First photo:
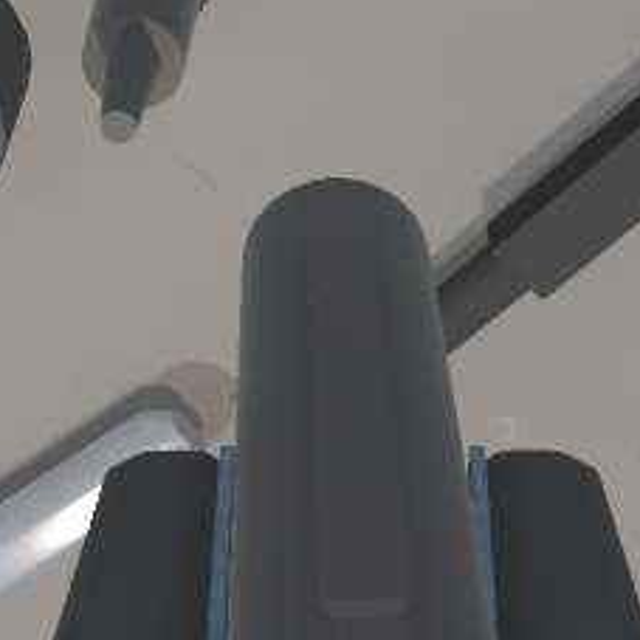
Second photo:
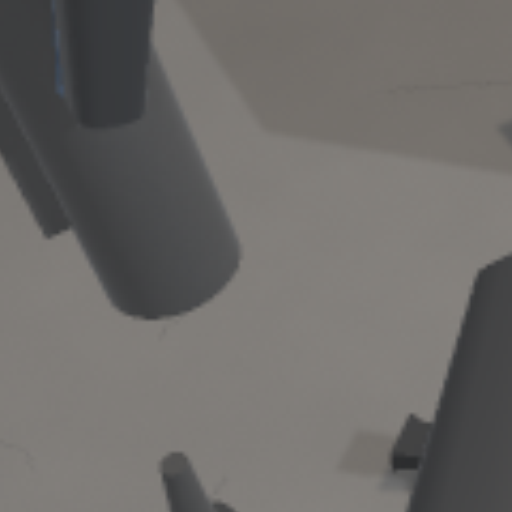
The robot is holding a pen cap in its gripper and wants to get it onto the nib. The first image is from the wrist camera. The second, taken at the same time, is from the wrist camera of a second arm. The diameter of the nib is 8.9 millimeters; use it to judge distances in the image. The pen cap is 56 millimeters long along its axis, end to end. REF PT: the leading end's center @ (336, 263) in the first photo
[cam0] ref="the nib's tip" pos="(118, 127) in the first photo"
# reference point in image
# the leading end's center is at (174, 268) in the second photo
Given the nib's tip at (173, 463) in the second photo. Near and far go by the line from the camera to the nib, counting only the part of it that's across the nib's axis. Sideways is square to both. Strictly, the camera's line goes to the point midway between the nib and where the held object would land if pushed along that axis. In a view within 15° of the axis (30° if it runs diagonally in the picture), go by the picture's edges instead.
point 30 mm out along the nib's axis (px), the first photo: (65, 351)
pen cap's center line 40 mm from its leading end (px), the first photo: (357, 583)
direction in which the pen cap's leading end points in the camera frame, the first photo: [-0.04, -0.46, 0.89]
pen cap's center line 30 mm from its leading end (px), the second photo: (60, 32)
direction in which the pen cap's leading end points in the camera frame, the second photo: [0.13, 0.72, 0.68]
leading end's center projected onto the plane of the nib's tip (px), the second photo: (192, 324)
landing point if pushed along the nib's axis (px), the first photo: (336, 208)

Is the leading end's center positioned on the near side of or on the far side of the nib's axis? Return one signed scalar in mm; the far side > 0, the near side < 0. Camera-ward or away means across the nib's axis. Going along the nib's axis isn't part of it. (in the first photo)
4.5

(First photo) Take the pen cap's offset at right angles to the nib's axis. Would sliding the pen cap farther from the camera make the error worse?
Yes

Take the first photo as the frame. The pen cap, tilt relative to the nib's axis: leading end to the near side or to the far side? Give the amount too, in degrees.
far side, 6 degrees

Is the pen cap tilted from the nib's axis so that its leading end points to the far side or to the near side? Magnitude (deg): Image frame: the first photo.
far side, 6 degrees

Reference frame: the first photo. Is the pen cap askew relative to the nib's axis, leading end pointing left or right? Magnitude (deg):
left, 1 degree

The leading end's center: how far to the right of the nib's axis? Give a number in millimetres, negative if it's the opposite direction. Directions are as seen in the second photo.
5.7

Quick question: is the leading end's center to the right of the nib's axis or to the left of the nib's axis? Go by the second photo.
right

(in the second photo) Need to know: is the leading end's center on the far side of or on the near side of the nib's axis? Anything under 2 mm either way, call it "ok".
far side

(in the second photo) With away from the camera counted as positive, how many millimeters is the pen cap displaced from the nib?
16.4 mm
